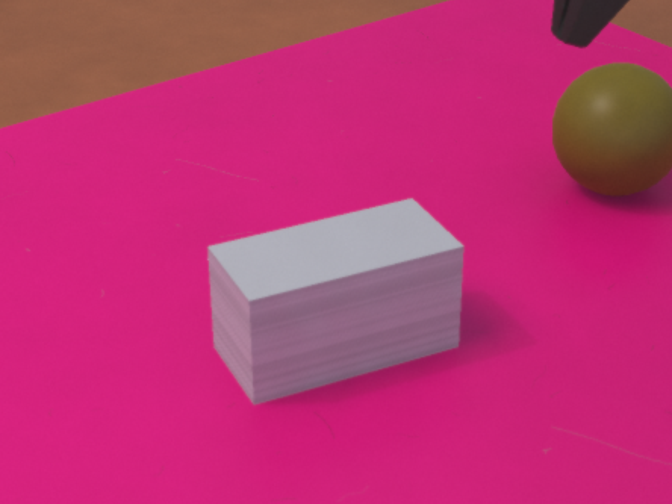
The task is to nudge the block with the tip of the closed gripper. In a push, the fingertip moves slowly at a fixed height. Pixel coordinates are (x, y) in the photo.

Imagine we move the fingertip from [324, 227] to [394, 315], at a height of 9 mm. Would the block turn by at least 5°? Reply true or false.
true
